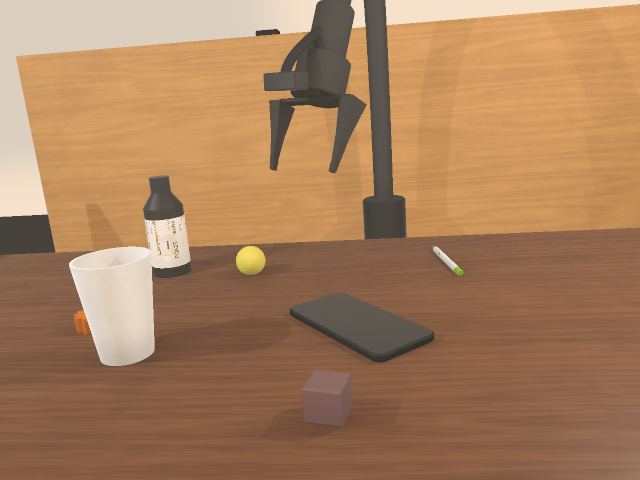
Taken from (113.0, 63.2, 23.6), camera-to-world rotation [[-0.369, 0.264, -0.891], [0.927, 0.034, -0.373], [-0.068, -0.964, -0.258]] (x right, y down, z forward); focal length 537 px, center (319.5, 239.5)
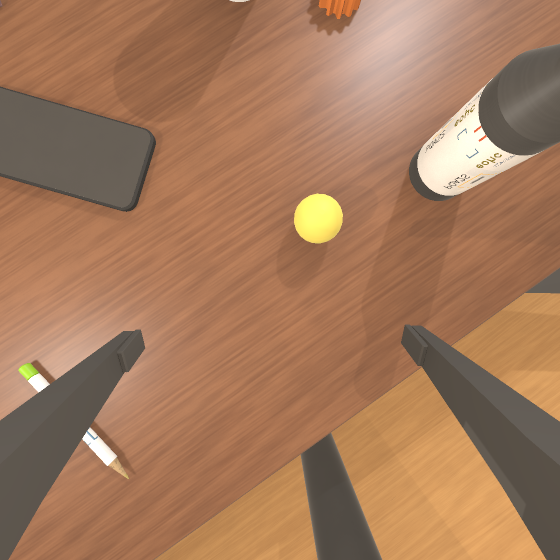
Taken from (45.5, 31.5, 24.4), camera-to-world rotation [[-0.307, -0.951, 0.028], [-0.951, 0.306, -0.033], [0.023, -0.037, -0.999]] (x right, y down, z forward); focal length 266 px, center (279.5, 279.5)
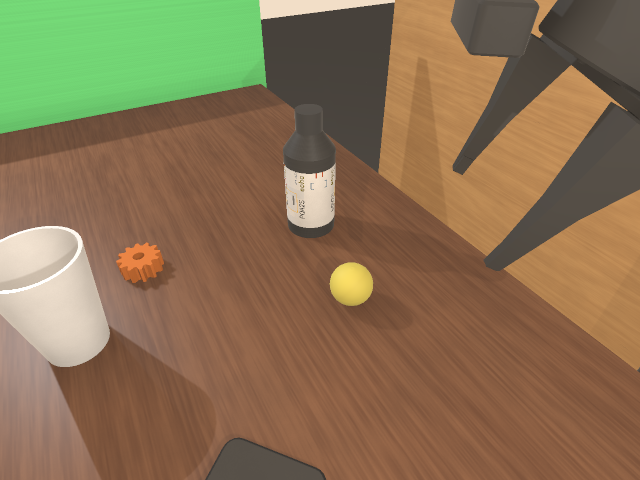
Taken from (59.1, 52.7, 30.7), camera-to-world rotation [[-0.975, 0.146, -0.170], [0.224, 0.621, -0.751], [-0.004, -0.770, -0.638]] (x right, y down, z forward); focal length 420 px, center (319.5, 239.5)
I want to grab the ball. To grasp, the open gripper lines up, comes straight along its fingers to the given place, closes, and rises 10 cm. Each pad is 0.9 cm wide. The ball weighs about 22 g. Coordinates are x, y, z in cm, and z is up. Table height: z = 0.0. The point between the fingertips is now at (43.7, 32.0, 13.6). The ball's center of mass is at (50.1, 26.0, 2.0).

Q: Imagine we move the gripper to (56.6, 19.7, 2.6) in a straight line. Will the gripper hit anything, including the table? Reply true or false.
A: true
